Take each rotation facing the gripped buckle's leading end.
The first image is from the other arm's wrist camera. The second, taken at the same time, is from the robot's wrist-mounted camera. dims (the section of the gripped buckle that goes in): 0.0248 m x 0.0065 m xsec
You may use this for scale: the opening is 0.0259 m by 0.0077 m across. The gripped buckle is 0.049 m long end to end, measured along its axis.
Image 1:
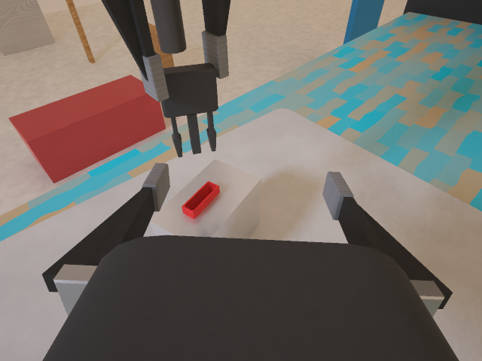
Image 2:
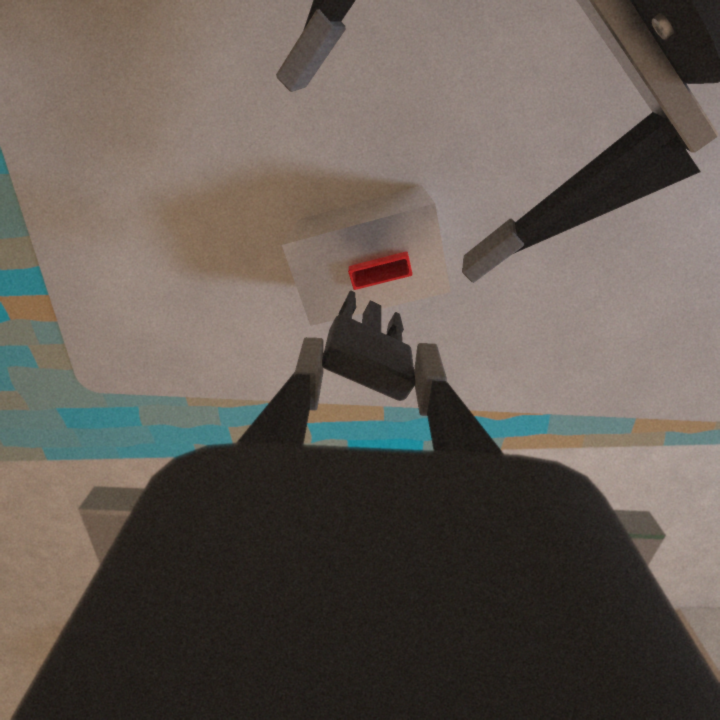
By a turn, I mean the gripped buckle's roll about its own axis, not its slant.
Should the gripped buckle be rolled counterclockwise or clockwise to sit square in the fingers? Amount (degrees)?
23 degrees clockwise
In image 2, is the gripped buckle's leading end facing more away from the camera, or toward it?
Away
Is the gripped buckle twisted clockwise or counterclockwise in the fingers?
Counterclockwise
